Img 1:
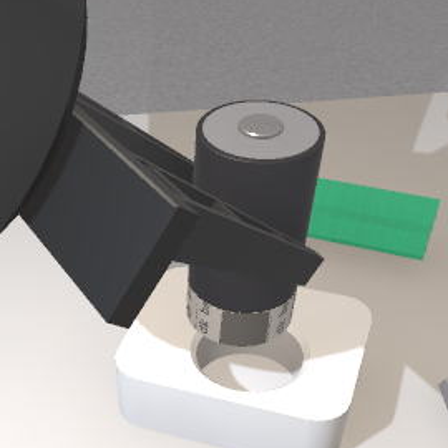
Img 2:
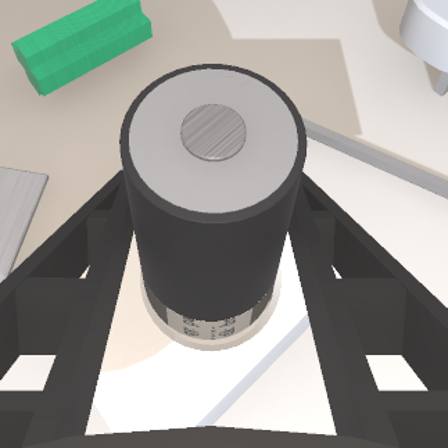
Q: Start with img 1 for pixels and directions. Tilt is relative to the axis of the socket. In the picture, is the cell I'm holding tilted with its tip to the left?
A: Yes
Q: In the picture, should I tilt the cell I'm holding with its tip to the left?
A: No
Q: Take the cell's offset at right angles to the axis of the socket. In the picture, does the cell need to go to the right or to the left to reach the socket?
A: It needs to go to the right.
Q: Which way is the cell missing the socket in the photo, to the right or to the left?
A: It's missing it to the left.
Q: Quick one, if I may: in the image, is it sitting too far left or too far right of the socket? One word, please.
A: left
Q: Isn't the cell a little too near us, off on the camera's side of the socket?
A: Yes
